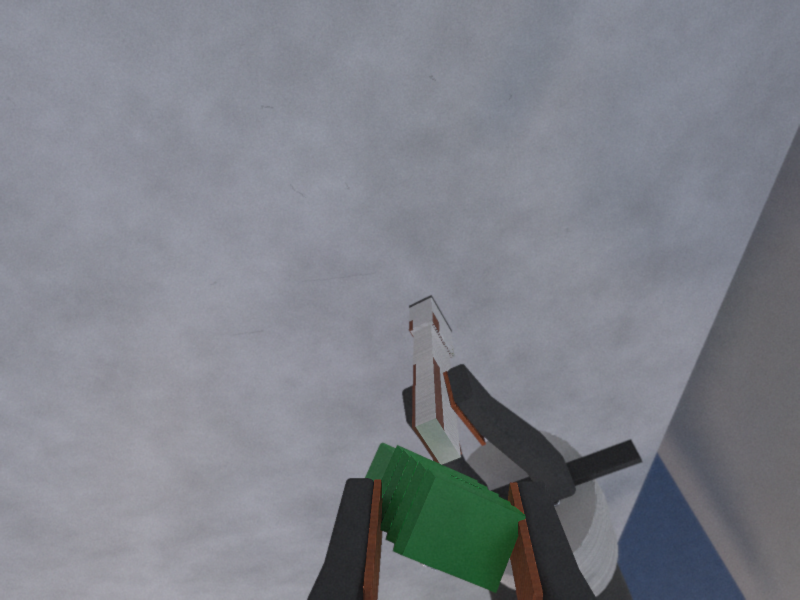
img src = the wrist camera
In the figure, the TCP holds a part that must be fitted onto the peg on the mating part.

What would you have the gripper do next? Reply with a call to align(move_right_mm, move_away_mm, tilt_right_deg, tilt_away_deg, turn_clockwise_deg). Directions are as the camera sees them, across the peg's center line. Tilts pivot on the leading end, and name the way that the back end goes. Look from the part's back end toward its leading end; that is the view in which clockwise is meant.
align(11.6, -8.8, -18, 29, 32)
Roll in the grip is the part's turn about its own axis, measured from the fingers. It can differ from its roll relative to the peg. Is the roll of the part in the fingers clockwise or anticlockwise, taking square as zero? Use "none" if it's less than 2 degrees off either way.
Clockwise
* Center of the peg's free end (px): (436, 442)
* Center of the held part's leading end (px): (403, 476)
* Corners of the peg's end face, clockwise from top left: (412, 428), (435, 418), (460, 457), (437, 466)
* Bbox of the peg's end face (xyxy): [412, 418, 460, 466]
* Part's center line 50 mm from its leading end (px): (457, 527)
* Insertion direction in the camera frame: [0.04, -0.43, 0.90]
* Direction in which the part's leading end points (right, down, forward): [-0.25, 0.06, 0.97]
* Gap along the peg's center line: 7.1 mm
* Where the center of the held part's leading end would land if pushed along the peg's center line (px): (403, 461)
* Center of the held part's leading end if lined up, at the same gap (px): (437, 456)
